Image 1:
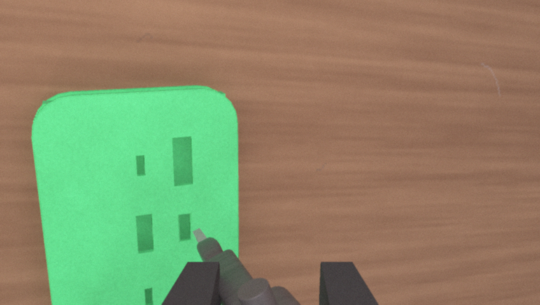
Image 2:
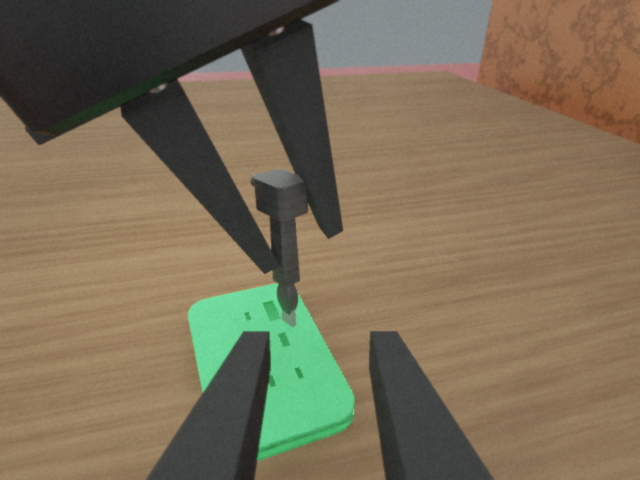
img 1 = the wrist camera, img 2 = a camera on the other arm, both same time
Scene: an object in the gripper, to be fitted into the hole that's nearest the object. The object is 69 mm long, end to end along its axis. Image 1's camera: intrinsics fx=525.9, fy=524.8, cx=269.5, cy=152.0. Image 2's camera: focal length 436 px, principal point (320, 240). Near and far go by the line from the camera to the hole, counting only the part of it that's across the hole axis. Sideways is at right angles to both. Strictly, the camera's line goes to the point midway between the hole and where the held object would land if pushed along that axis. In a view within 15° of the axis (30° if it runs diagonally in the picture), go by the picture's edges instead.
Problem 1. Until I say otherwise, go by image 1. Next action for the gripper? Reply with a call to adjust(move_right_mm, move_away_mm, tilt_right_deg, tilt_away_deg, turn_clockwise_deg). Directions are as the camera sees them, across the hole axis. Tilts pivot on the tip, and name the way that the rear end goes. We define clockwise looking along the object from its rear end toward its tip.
adjust(-2.2, -1.3, -2, 4, 21)

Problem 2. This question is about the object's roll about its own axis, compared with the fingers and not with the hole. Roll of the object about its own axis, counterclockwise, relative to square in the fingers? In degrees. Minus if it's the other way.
22
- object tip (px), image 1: (200, 240)
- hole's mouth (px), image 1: (185, 228)
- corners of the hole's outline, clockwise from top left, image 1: (179, 215), (190, 214), (191, 240), (180, 241)
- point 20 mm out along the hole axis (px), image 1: (201, 256)
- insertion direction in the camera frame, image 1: [-0.36, -0.27, 0.89]
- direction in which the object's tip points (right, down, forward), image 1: [-0.36, -0.19, 0.91]
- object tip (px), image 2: (289, 322)
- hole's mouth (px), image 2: (284, 339)
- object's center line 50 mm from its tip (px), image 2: (282, 223)
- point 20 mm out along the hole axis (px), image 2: (282, 306)
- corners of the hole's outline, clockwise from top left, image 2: (278, 333), (284, 332), (290, 344), (283, 346)
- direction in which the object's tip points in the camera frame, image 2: [0.02, 0.89, 0.46]
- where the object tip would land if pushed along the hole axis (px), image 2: (289, 338)
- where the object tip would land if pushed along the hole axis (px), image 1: (193, 227)

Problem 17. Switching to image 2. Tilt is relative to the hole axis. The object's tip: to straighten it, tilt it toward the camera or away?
Away, by 4°.
